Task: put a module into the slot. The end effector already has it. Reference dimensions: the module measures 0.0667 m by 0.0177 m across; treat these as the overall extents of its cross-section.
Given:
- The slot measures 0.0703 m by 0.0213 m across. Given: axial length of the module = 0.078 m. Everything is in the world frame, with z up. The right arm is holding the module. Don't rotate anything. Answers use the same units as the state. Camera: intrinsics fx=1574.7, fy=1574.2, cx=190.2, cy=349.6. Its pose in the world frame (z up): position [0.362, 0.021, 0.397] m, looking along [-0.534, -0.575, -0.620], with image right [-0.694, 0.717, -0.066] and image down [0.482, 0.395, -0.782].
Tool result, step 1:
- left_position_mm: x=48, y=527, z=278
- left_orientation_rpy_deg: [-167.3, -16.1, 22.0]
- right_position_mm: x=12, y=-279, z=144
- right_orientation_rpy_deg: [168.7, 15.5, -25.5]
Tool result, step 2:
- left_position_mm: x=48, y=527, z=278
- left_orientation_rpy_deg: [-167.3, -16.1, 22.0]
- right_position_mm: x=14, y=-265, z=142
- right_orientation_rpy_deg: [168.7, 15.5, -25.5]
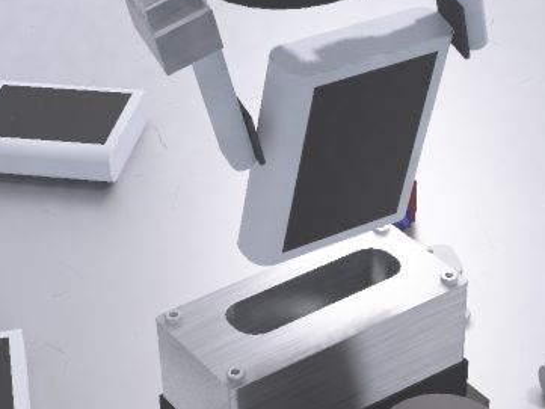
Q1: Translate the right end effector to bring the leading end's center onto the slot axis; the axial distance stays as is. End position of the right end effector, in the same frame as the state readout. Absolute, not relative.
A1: x=17, y=-266, z=142
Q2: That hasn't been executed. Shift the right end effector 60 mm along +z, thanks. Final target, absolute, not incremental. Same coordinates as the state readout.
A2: x=14, y=-265, z=202
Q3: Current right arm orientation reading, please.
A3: [168.7, 15.5, -25.5]
